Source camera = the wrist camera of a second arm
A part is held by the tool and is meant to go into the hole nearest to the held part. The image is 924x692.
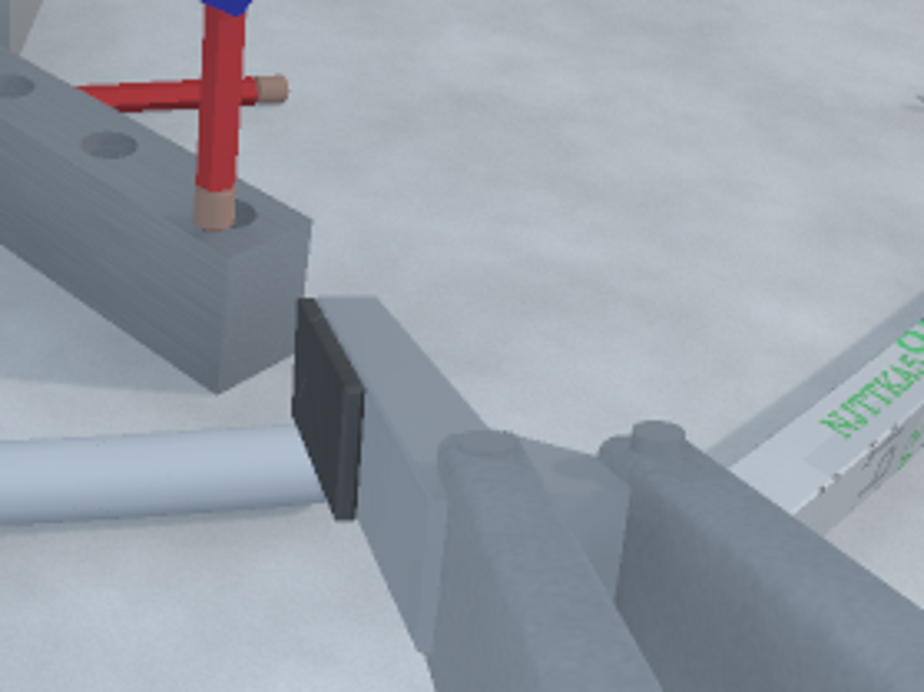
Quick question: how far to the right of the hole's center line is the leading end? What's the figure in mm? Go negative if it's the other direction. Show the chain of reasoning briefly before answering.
Leading end at (213, 224), hole at (225, 212)
Gap along the axis ≈ 1.1 mm
Pushed straight in, it lands at (212, 229)
Its miss has a component of 11.3 px to the left
Scale that way ≈ 5.08 px/mm
Offset = 11.3 / 5.08 = 2.2 mm
Answer: -2.2

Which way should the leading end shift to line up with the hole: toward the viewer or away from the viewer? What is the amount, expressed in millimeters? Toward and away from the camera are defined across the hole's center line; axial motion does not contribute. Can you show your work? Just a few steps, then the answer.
Leading end at (213, 224), hole at (225, 212)
Gap along the axis ≈ 1.1 mm
Pushed straight in, it lands at (212, 229)
Its miss has a component of 18.0 px toward the viewer
Scale that way ≈ 2.62 px/mm
Offset = 18.0 / 2.62 = 6.9 mm
Answer: Away, 6.9 mm
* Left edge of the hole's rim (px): (194, 210)
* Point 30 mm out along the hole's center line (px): (236, 76)
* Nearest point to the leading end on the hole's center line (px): (226, 207)
